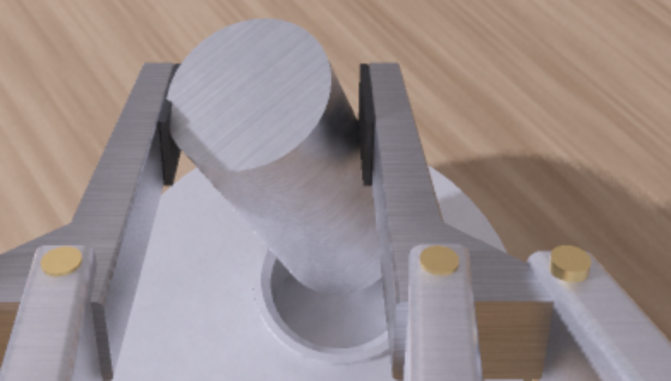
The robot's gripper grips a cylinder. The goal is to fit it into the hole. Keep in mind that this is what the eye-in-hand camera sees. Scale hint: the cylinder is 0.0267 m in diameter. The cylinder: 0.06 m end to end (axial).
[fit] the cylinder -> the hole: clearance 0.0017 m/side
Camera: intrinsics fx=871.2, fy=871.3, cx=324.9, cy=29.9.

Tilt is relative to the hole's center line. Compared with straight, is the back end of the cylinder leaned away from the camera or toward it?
Toward the camera
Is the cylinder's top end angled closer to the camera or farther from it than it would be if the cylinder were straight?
It's angled closer to the camera.
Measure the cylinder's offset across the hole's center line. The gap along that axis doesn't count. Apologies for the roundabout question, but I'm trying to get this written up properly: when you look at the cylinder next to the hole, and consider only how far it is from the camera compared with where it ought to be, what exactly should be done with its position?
Move it closer to the camera
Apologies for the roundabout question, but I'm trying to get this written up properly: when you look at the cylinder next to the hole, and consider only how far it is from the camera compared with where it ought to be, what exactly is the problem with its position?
It's too far from the camera
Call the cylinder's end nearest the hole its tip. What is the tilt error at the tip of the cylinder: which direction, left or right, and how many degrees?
Right, 15°
